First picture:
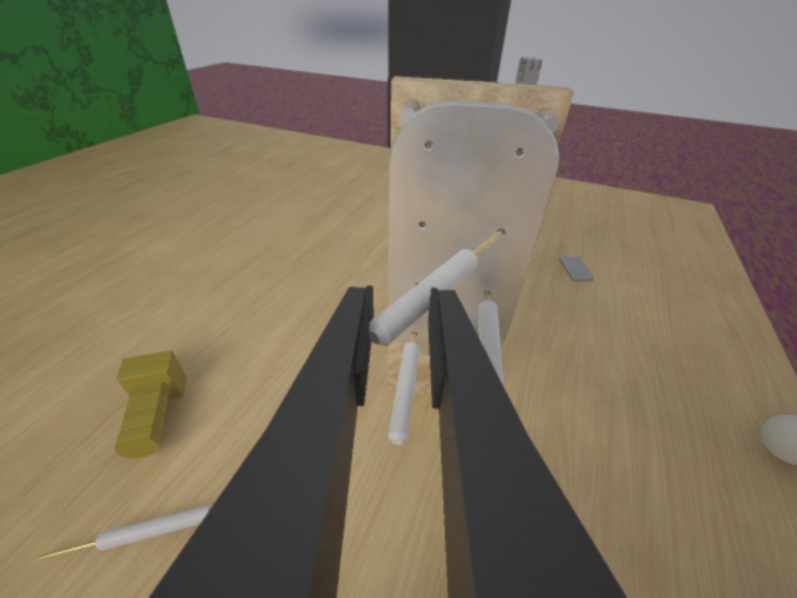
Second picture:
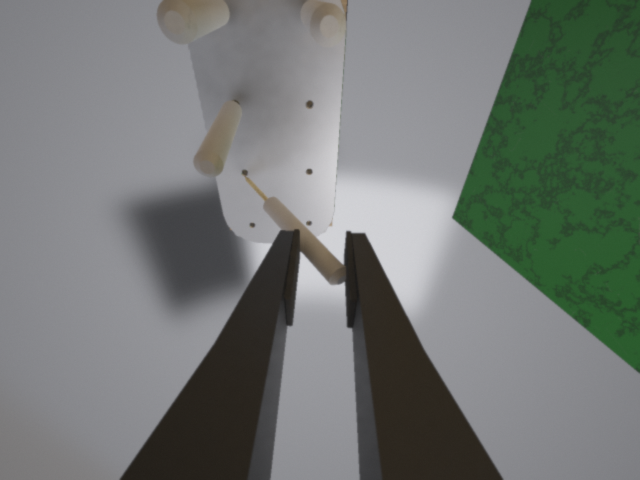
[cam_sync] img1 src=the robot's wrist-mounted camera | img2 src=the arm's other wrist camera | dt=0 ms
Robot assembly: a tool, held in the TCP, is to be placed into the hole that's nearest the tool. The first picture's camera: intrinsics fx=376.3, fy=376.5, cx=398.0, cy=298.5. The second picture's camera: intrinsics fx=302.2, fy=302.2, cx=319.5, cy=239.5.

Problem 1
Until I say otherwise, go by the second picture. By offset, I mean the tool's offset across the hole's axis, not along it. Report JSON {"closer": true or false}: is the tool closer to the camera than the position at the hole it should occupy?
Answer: {"closer": false}

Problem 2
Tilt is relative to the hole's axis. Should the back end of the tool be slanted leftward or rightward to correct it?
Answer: It should be slanted leftward.

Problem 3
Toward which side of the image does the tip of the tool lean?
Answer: Left
